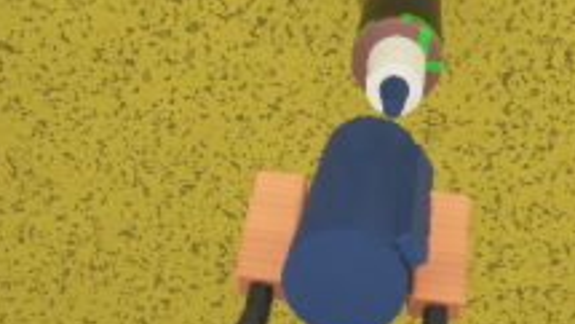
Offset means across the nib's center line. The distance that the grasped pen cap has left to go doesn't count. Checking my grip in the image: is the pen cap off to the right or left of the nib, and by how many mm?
Left, 2.3 mm
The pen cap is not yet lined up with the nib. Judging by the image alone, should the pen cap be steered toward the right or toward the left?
Toward the right
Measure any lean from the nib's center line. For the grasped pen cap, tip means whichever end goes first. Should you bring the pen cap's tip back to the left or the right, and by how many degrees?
The left, 2°
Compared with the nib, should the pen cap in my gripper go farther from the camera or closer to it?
It should go closer to the camera.
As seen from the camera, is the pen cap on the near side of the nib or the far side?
far
